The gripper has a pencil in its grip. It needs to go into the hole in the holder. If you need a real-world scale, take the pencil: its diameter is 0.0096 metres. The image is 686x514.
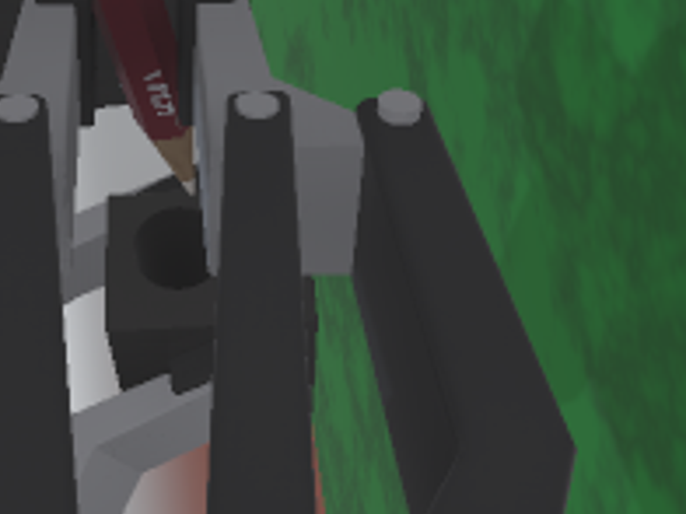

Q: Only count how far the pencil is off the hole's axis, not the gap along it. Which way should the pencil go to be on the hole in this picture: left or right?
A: left

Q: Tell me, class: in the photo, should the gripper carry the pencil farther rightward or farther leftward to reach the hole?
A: It should carry it farther leftward.

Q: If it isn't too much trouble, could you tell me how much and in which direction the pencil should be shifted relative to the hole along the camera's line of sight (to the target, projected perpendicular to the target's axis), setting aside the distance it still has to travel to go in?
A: 4 mm away from the camera

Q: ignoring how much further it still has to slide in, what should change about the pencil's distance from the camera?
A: make it farther

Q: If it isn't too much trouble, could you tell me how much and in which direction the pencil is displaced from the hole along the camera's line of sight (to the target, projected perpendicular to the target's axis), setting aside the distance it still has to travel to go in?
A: 4 mm toward the camera

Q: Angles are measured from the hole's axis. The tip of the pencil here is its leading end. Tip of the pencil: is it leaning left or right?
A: Right.
